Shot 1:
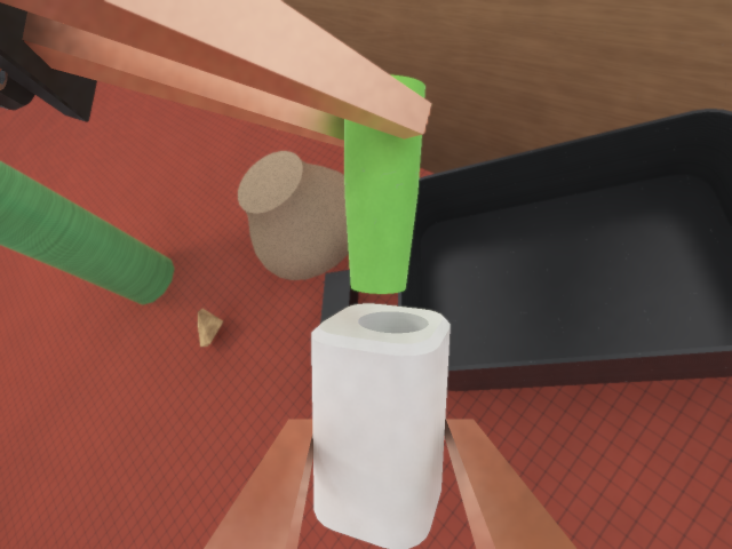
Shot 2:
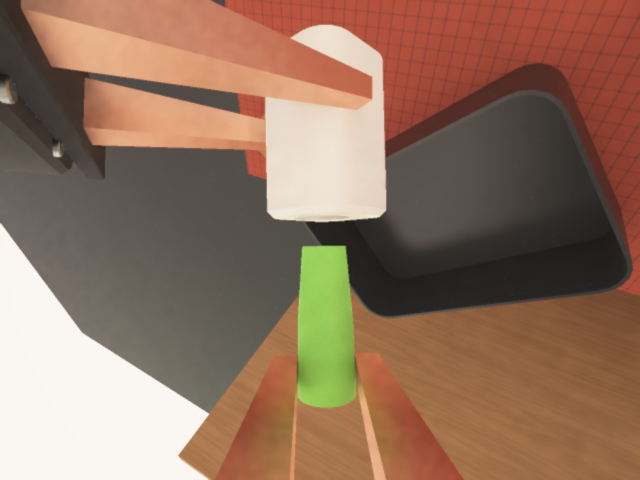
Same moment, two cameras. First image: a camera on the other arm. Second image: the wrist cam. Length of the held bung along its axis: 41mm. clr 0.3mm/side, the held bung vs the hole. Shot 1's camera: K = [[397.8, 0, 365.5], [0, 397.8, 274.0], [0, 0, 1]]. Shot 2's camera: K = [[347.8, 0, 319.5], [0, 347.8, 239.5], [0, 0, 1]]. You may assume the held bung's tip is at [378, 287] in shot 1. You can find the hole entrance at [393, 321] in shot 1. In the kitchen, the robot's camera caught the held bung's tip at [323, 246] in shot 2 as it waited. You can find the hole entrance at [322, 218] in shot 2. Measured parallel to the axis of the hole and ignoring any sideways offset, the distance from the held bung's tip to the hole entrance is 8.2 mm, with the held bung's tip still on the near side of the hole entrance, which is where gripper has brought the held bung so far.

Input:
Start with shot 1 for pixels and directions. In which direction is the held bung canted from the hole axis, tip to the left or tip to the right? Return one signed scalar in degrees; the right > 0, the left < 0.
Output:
-1
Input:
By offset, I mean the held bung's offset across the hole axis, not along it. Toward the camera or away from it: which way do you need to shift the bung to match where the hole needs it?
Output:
Away
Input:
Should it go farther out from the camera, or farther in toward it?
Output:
Farther out from the camera, 1.7 mm.
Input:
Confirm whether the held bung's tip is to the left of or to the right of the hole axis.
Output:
Left
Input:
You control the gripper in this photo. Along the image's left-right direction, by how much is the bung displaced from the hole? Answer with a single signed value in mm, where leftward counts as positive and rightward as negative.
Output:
+3.5 mm
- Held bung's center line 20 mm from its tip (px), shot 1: [381, 194]
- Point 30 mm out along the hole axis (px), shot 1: [396, 186]
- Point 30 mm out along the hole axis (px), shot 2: [324, 321]
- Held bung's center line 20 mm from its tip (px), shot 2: [325, 318]
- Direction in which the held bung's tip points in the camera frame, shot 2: [-0.02, -1.00, 0.00]
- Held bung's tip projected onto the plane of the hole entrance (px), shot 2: [323, 216]
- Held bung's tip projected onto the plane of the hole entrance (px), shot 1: [377, 323]
